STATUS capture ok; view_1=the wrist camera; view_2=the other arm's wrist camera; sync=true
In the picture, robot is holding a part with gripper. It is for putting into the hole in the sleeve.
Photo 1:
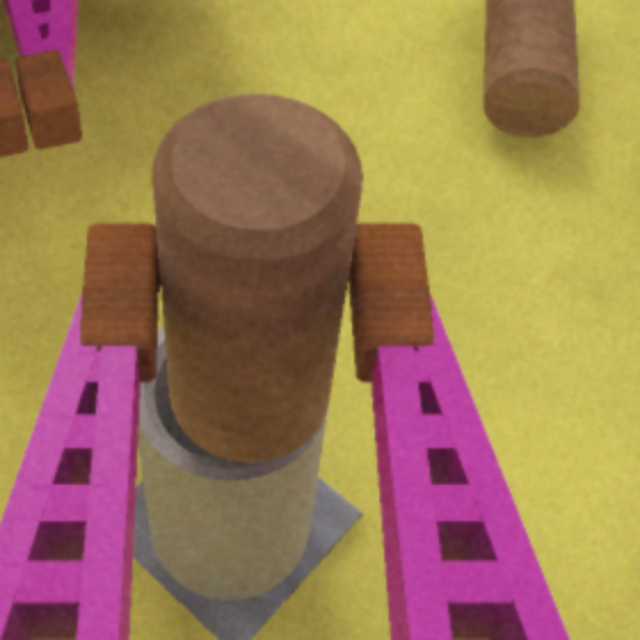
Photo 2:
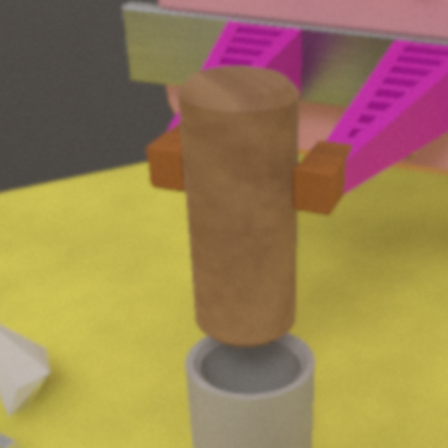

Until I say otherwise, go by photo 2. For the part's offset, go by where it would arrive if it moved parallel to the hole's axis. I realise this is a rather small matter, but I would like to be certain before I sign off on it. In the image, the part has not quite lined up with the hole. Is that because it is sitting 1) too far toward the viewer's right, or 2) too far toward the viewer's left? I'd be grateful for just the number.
2
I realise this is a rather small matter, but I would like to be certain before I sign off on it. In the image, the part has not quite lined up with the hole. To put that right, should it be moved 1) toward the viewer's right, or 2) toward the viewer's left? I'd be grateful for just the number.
1
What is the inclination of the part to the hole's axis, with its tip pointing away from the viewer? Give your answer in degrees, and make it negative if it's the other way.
0
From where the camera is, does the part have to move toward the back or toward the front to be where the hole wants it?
front
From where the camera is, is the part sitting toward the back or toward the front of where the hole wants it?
back
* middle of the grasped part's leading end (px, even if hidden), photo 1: (249, 393)
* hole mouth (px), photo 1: (230, 386)
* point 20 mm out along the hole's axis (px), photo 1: (231, 310)
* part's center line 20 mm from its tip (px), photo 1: (252, 314)
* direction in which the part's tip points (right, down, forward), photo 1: [0.00, 0.62, 0.78]
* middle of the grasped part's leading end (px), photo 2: (246, 324)
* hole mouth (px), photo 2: (250, 360)
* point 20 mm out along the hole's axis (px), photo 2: (248, 275)
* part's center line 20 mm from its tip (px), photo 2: (243, 237)
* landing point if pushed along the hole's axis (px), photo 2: (246, 348)
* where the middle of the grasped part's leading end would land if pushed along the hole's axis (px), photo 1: (248, 413)
